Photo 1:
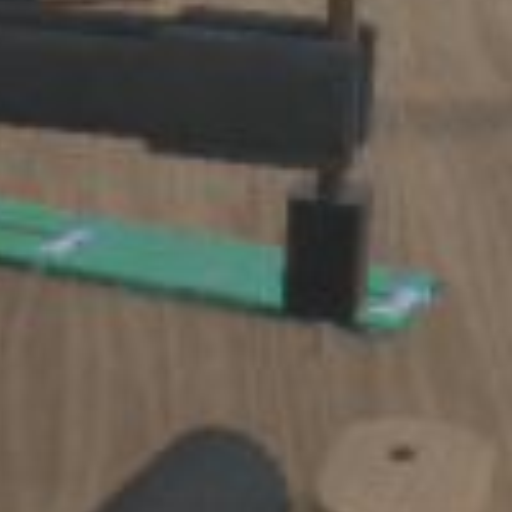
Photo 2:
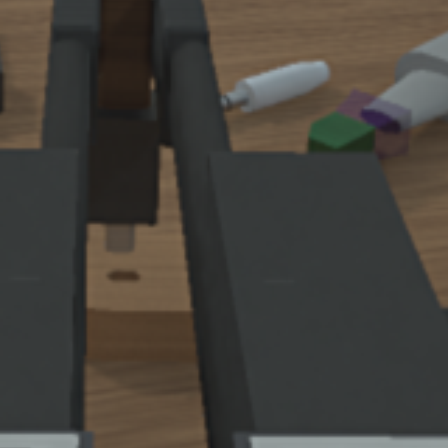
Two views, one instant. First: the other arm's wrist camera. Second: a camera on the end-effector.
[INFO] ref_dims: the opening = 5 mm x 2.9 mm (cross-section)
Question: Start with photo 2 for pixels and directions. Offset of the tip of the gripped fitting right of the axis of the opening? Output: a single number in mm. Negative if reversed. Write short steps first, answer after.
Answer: Bottom at (119, 248), opening at (124, 275)
Gap along the axis ≈ 11.8 mm
Pushed straight in, it lands at (117, 321)
Its miss has a component of 5.6 px left
Scale that way ≈ 6.77 px/mm
Offset = 5.6 / 6.77 = 0.8 mm
=> -0.8
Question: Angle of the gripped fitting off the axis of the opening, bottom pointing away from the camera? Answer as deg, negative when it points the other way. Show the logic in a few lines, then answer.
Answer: Bottom at (119, 248)
30 mm back along its center line: (124, 51)
If it were straight, that would be at (124, 51)
The difference has a component of 0.0 px away from the camera
At about 2.97 px/mm, that's 0.0 / 2.97 = 0.0 mm
Its top leans asin(0.0 / 30) = 0° that way
=> 0
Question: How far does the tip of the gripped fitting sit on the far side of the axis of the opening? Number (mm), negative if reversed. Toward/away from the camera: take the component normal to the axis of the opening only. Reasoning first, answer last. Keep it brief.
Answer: Photo 2: bottom at (119, 248), opening at (124, 275)
Photo 1: bottom at (320, 354), opening at (401, 452)
Let g be the gap along the axis, d the offset away from photo 2's camera, and s the offset to the right in photo 2
s ≈ -0.8 mm
In photo 2 it looks 3.6 mm out along the axis: 0.84 g + 0.54 d = 3.6
In photo 1 it looks -11.5 mm across the axis (right is positive): 0.99 d - 0.14 s = -11.5
Solving: g = 11.8 mm, d = -11.7 mm
=> -11.7
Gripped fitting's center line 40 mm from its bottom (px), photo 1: (340, 54)
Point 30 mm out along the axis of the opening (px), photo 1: (419, 234)
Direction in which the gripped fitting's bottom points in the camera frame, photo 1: [-0.06, 0.92, 0.38]
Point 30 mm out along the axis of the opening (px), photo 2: (129, 94)
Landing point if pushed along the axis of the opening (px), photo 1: (315, 438)
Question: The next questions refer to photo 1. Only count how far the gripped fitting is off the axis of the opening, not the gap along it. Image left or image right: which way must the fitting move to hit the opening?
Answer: Image right
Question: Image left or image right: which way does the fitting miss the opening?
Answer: Image left
